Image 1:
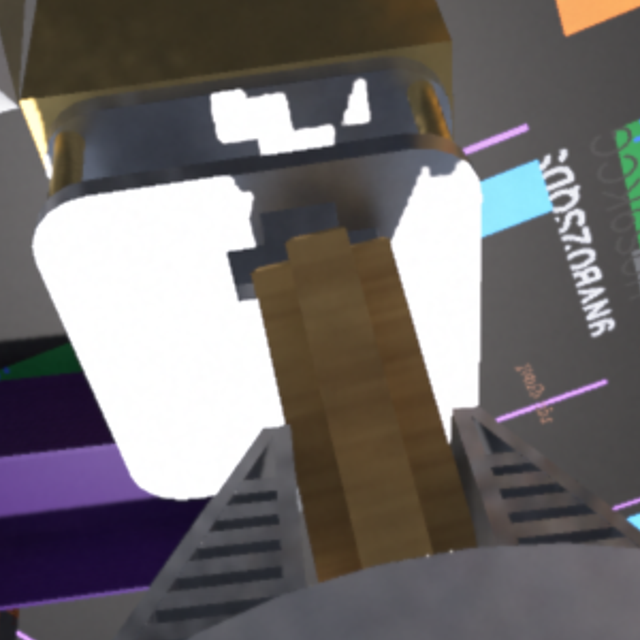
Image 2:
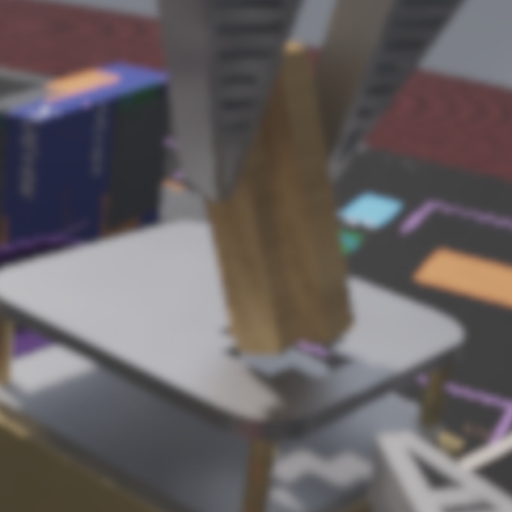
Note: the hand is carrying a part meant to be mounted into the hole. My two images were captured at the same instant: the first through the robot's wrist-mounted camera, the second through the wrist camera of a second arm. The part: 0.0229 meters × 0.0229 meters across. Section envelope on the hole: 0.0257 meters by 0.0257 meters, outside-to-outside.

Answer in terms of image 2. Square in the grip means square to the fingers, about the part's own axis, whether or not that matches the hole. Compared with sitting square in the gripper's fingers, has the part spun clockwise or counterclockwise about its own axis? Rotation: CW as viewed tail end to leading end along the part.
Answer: Counterclockwise

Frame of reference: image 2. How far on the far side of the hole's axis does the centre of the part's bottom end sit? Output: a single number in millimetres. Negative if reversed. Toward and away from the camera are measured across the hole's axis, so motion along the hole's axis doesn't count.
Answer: -4

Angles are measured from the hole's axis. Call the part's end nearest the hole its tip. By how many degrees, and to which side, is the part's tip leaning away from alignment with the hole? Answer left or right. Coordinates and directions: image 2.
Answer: 18 degrees, right

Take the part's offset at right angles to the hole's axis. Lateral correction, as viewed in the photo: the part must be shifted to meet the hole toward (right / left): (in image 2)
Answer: Left

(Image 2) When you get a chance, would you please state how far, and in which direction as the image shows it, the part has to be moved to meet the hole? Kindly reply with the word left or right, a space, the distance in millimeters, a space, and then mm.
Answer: left 1 mm

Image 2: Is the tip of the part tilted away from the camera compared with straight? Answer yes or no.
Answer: no

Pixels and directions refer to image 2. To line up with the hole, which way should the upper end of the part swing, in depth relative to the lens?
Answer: Toward the lens

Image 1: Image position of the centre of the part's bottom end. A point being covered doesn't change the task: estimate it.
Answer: (322, 262)

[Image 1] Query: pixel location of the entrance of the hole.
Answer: (306, 265)

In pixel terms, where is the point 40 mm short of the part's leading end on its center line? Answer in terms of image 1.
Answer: (381, 494)

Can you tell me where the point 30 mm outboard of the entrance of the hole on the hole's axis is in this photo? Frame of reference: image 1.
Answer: (328, 401)

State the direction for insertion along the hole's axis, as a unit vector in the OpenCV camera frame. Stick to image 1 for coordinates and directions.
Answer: [-0.17, -0.72, 0.68]

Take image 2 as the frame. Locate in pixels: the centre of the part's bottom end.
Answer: (294, 338)

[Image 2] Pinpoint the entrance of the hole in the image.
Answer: (286, 345)

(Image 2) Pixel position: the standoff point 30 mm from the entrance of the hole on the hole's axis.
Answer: (306, 200)

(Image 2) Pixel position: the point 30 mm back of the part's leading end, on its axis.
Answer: (265, 185)

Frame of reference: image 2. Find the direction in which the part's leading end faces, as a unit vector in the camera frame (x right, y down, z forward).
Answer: [0.21, 0.95, 0.25]

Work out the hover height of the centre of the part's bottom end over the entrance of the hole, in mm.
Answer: 4 mm

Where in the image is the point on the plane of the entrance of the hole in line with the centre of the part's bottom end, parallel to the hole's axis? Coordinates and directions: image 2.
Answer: (291, 355)

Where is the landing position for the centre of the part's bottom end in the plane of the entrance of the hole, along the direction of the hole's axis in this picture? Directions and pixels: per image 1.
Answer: (320, 247)

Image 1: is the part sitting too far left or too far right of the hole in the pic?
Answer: too far right
